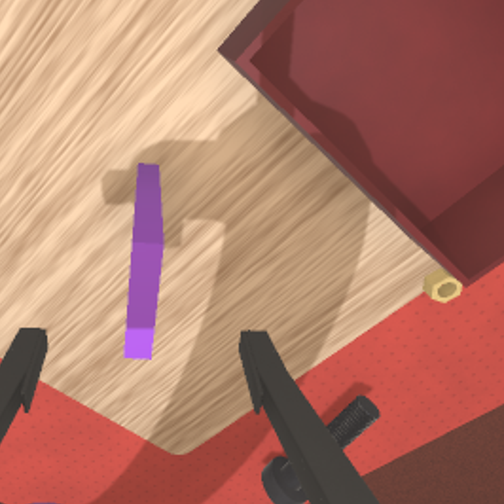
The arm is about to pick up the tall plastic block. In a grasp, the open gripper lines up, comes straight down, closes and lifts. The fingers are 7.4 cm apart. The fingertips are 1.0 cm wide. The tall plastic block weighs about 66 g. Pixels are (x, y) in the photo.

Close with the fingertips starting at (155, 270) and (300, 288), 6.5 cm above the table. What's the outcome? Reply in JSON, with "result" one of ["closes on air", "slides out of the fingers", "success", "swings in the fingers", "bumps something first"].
{"result": "bumps something first"}
